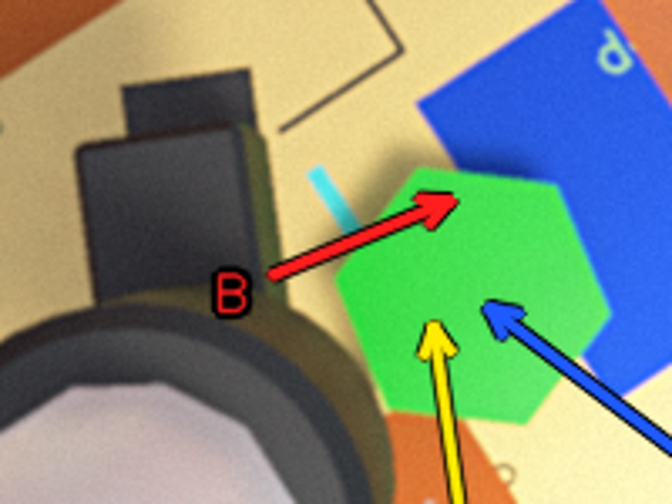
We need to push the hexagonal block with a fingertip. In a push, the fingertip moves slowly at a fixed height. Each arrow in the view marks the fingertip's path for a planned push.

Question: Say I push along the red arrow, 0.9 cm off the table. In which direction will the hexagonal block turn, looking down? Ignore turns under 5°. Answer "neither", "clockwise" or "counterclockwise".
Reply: clockwise
